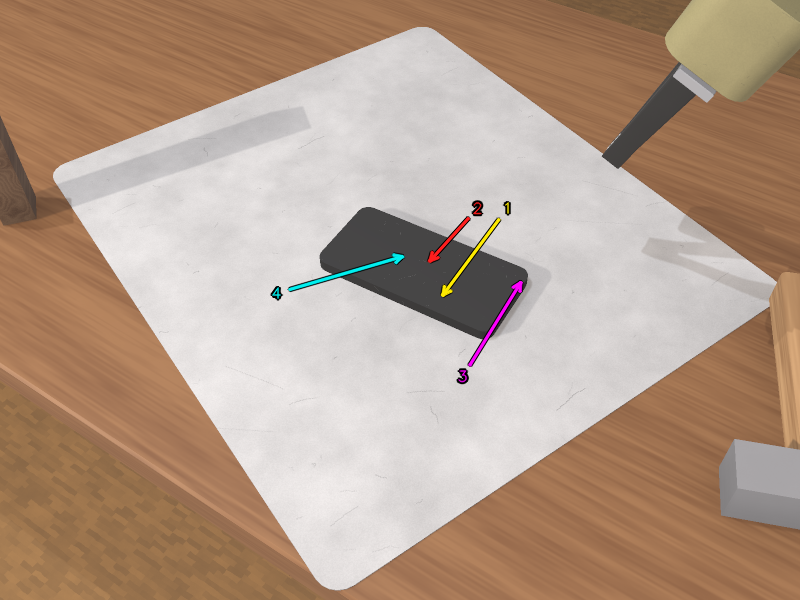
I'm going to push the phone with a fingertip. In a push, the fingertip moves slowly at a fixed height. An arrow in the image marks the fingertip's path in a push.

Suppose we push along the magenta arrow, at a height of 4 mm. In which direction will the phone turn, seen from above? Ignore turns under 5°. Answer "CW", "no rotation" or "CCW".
CCW
